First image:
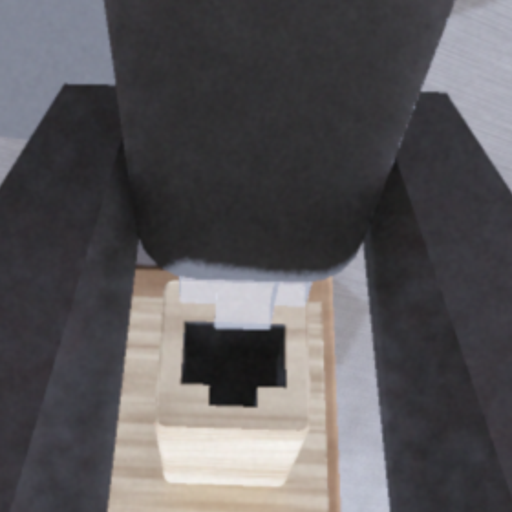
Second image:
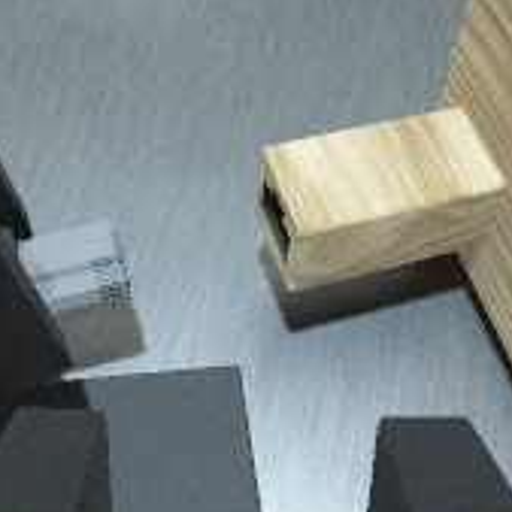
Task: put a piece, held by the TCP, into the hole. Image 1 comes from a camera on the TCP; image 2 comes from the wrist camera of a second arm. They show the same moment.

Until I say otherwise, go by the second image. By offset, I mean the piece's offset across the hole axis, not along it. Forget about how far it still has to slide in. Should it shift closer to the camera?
Yes
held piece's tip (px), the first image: (243, 270)
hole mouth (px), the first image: (234, 353)
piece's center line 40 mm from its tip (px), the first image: (270, 28)
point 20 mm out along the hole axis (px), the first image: (240, 296)
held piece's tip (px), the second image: (120, 261)
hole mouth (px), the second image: (275, 221)
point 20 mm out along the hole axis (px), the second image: (151, 251)
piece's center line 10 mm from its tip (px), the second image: (56, 277)
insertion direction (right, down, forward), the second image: [0.95, -0.24, 0.19]
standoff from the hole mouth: 25 mm
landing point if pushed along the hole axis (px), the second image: (274, 224)
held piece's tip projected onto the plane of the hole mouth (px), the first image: (234, 346)
